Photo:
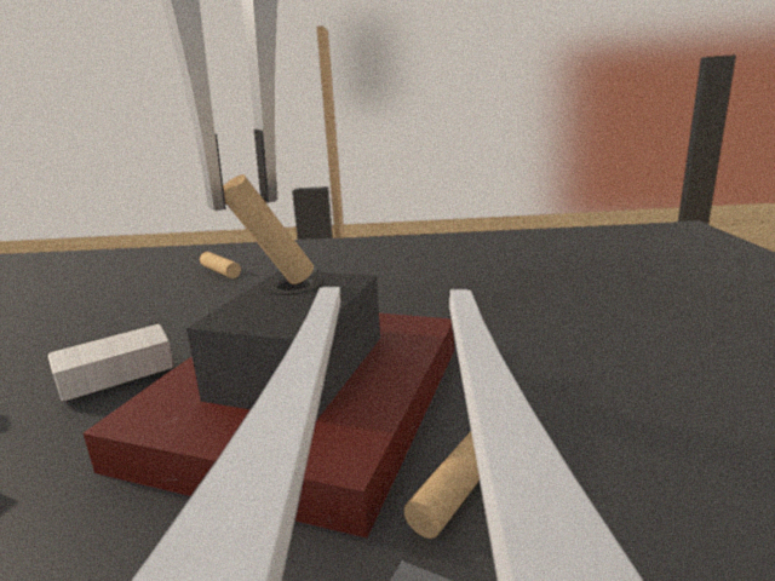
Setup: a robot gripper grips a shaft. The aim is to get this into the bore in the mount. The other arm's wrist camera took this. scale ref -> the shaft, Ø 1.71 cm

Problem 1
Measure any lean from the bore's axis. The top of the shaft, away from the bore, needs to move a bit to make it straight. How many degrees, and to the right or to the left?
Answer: 27° to the right
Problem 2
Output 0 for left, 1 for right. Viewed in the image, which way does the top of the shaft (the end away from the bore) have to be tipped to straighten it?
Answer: 1
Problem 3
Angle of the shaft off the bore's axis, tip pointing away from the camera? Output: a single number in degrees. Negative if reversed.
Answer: 15
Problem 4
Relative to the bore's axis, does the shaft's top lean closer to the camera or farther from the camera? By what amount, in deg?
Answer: Closer, 15°
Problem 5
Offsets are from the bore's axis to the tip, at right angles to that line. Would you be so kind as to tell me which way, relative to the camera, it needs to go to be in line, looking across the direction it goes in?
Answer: Away from the camera
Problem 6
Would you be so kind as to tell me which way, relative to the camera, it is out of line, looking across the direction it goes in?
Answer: Toward the camera
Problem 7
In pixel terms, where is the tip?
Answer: [301, 273]
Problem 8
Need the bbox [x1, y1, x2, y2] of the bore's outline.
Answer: [276, 278, 310, 289]
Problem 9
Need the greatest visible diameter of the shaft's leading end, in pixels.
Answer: 29 px
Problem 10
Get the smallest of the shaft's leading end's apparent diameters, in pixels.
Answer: 14 px
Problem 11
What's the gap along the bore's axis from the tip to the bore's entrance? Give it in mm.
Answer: 9.8 mm
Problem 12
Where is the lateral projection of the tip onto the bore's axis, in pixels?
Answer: [291, 268]
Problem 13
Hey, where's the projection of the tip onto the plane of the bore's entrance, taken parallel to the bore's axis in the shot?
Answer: [302, 288]
